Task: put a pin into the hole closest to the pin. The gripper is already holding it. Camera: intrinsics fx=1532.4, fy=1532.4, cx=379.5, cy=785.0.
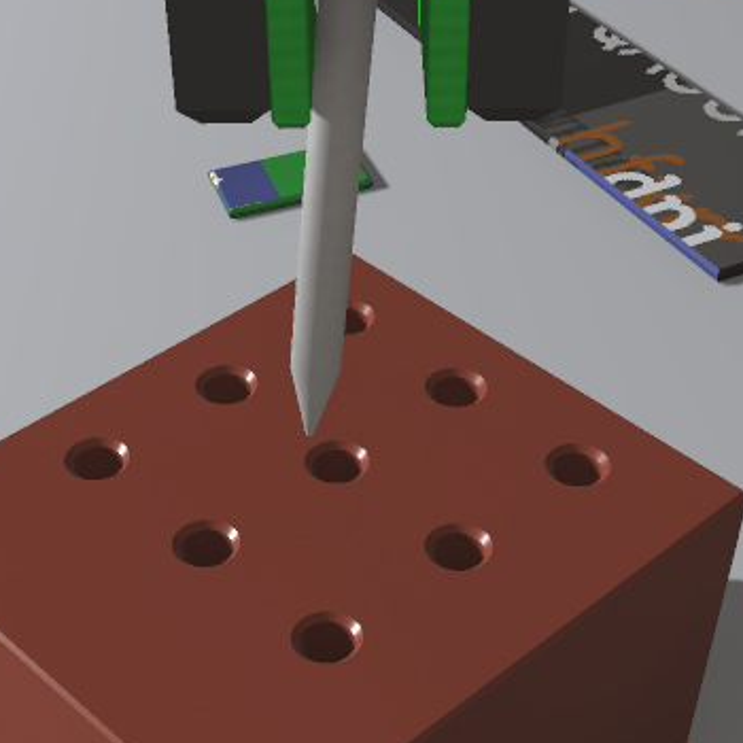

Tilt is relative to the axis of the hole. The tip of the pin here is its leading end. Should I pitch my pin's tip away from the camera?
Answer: Yes.

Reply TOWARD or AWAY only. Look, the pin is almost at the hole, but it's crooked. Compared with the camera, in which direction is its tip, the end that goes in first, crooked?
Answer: TOWARD

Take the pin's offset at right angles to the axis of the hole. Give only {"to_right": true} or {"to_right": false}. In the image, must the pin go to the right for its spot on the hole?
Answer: {"to_right": true}

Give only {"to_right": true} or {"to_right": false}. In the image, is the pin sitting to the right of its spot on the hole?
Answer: {"to_right": false}

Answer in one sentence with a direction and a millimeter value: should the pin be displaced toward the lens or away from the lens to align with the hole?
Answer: It should be displaced 3.2 mm toward the lens.

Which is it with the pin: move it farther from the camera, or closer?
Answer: Move it closer to the camera, 3.2 mm.

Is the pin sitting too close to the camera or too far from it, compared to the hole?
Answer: Too far

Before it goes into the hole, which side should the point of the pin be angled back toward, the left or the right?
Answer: It should be angled back toward the right.
